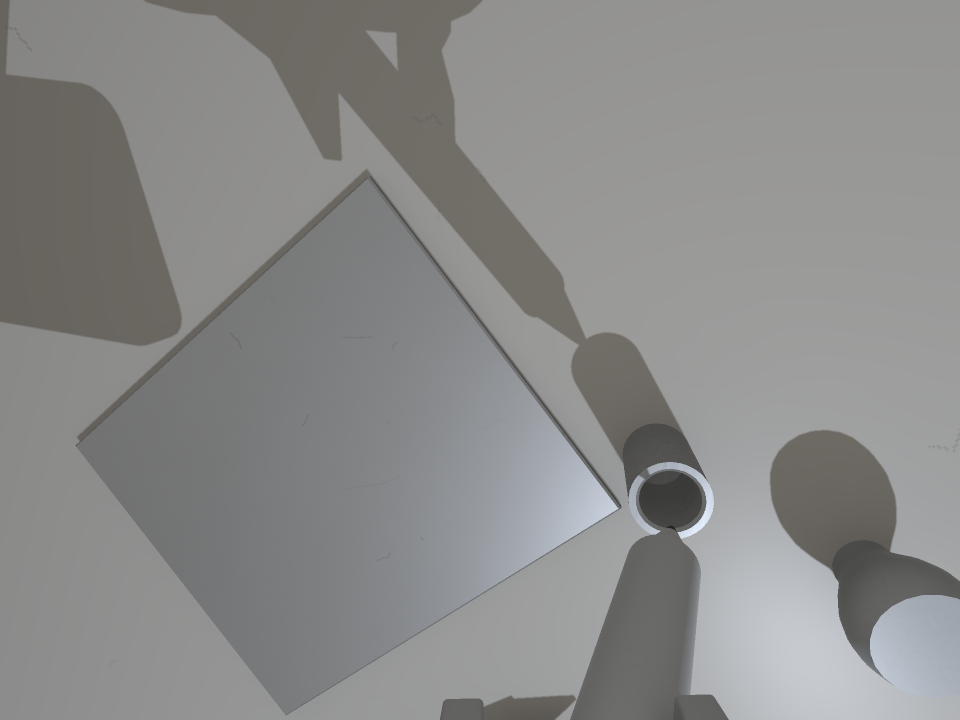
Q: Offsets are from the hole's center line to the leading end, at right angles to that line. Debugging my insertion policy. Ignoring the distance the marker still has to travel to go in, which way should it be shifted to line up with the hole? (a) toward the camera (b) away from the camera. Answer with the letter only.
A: a
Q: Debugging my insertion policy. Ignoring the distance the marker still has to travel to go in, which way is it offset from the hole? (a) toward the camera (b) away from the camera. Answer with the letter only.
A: b
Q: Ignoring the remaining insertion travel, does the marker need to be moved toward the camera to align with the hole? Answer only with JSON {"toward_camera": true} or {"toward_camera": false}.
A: {"toward_camera": true}
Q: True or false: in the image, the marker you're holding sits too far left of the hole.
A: True
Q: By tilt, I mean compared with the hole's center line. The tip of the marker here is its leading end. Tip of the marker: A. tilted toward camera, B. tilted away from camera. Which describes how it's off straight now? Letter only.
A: B
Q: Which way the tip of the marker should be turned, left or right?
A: It should be turned to the left.
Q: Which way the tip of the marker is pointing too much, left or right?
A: It points too much to the right.
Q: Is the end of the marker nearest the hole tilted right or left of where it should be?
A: right
